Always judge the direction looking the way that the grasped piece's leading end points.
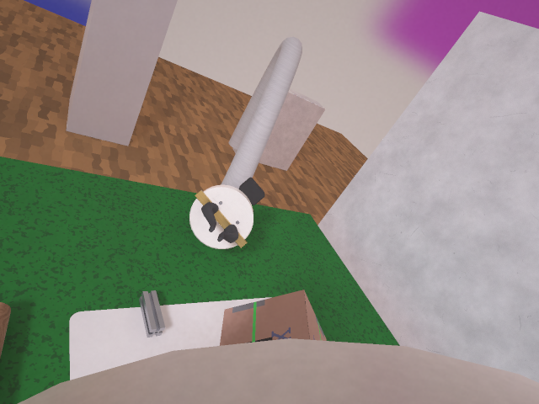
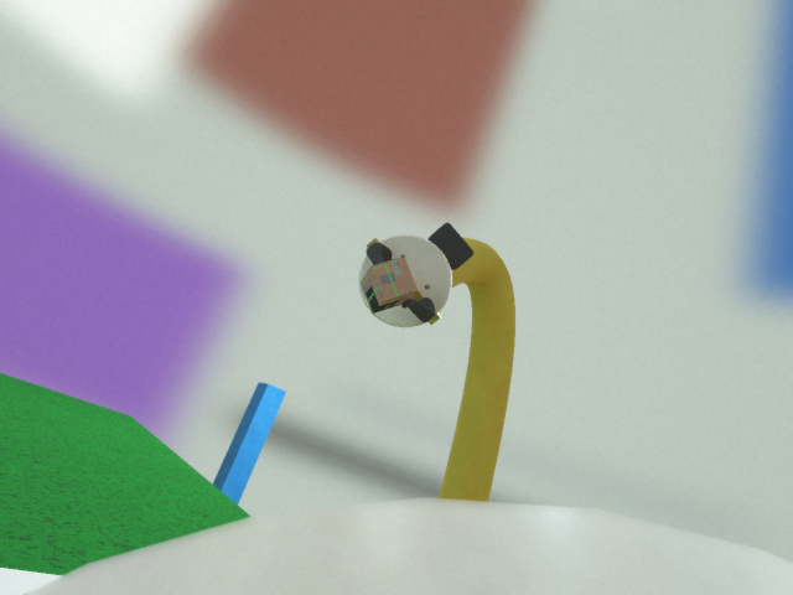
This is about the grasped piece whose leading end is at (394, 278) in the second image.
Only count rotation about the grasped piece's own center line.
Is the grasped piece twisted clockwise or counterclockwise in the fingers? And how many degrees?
19 degrees counterclockwise
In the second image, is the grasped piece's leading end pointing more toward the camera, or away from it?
toward
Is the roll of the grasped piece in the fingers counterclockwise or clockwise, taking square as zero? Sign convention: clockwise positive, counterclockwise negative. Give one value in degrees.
-19
